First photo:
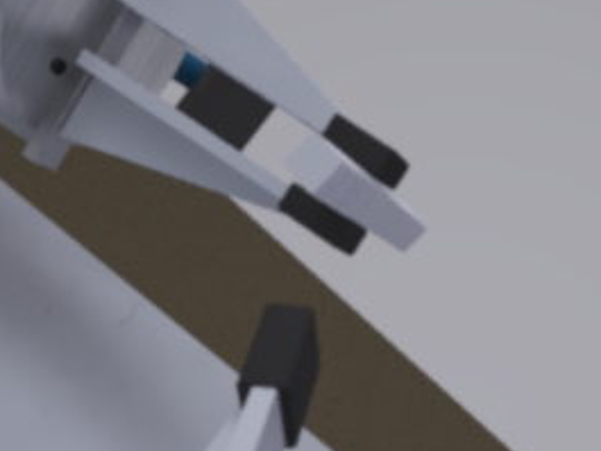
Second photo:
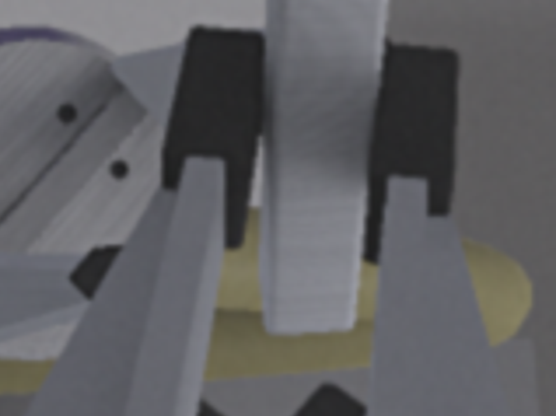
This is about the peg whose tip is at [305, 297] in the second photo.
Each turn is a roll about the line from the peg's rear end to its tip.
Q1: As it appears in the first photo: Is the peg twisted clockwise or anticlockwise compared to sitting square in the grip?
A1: Clockwise

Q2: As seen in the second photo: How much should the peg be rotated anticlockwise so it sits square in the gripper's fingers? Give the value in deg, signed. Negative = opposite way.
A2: -12

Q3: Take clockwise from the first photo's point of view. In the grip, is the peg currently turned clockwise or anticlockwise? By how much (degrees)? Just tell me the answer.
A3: Clockwise, 12°

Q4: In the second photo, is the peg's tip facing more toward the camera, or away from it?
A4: Away

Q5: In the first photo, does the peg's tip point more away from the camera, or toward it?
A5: Toward
